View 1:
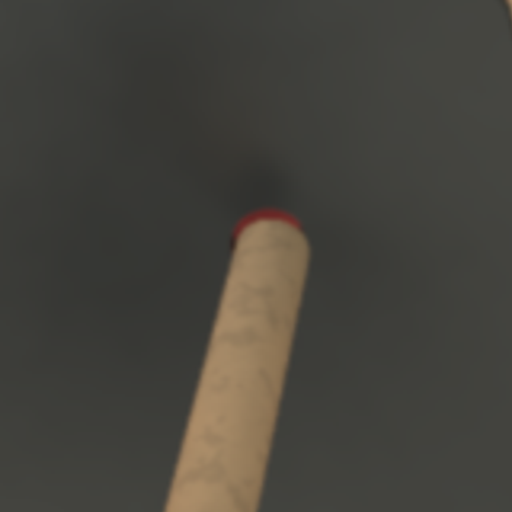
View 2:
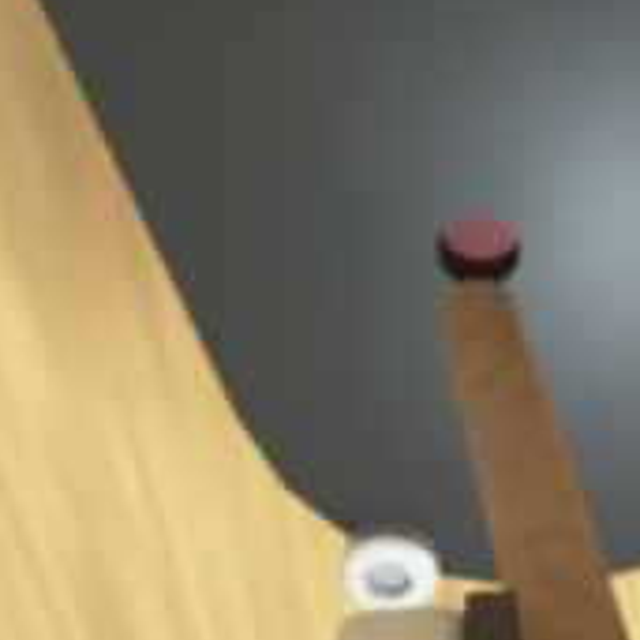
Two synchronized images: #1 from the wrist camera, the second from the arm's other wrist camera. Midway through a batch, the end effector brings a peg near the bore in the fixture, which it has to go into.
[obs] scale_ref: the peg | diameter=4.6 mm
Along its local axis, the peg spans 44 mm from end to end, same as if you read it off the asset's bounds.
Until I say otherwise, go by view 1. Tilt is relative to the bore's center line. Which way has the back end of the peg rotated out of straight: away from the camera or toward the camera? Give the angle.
Away from the camera, 3°
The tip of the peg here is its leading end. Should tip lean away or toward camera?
away
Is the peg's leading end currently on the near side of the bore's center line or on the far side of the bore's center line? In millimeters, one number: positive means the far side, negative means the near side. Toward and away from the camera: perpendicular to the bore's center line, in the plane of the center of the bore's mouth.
-1.7
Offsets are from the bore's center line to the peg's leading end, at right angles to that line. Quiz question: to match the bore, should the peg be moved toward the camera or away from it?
Away from it
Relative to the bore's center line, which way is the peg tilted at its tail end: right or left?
left
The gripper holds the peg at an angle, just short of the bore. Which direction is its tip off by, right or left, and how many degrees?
Right, 11 degrees
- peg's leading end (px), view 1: (272,251)
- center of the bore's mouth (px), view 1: (267,243)
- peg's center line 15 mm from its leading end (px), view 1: (239,390)
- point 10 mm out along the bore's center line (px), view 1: (276,318)
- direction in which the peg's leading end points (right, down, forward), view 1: [0.19, -0.64, 0.74]
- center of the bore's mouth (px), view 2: (478,251)
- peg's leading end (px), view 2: (478,317)
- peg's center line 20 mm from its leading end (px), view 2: (529,490)
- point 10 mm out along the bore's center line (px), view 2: (470,341)
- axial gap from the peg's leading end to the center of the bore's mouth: 4.5 mm
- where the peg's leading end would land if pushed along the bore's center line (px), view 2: (481,278)
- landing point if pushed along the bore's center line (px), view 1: (269,219)
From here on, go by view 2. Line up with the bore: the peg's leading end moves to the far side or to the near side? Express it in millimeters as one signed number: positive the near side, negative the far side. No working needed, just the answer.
1.7
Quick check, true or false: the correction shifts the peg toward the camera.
True
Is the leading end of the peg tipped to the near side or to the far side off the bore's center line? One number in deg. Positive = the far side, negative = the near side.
7
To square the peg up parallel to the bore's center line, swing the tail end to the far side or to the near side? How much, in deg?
7 deg to the far side
